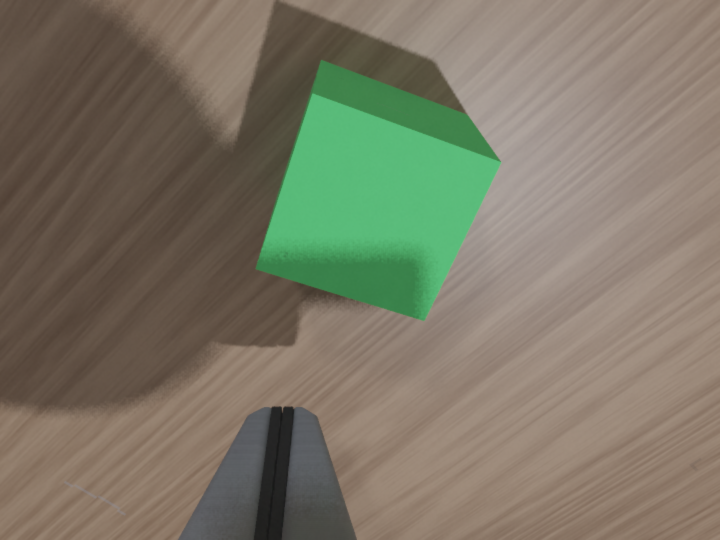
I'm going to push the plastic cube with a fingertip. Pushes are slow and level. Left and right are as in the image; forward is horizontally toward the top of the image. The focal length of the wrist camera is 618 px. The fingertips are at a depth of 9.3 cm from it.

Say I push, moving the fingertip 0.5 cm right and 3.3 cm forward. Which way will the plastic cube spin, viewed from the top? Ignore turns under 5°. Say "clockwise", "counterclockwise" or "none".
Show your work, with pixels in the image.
The push goes from (283, 416) to (312, 211).
In the image, it goes mostly up.
The center of mass is at (370, 185). Projected to the push's height, it's at (371, 197).
The push's line passes left of the center of mass.
Pushing up, left of the center of mass, turns it clockwise.
Answer: clockwise
